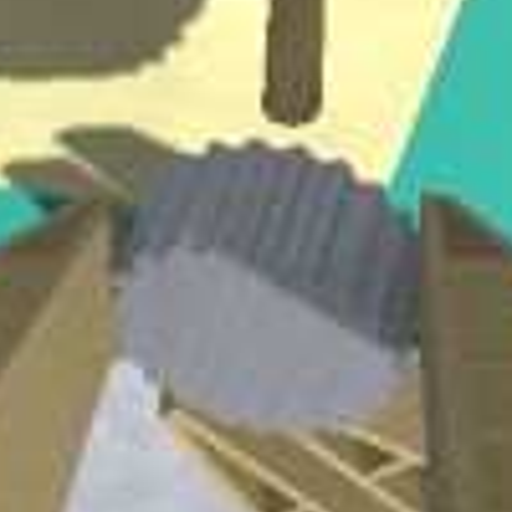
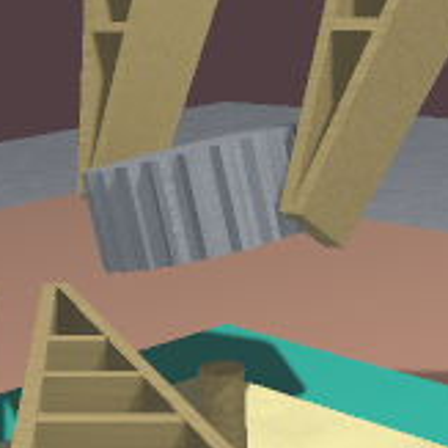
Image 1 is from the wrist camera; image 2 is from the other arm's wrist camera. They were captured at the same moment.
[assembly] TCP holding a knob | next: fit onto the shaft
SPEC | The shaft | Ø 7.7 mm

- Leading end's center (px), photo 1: (285, 242)
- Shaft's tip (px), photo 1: (291, 106)
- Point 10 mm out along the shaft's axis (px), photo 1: (288, 163)
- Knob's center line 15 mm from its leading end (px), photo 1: (253, 340)
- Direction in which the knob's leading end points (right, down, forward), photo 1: [0.21, -0.74, 0.64]
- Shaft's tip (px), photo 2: (221, 368)
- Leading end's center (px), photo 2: (210, 244)
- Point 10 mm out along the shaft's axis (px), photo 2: (218, 310)
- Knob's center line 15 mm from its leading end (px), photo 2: (190, 153)
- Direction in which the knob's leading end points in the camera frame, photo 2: [0.23, 0.96, 0.13]
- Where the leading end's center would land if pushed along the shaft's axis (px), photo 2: (216, 370)
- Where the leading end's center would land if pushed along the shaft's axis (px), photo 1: (291, 113)
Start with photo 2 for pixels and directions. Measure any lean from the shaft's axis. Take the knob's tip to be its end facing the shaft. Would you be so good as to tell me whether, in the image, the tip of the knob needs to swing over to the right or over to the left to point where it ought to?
It needs to swing 10° over to the left.
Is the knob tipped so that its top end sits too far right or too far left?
left
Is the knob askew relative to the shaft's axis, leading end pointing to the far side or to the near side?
Near side
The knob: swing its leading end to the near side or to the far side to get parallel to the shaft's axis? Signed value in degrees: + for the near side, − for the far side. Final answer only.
-7
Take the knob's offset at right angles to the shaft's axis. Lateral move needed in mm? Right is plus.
1 mm
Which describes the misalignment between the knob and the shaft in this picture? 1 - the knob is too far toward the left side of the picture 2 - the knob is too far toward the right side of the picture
1
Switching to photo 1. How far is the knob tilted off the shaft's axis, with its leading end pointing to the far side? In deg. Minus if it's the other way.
-1
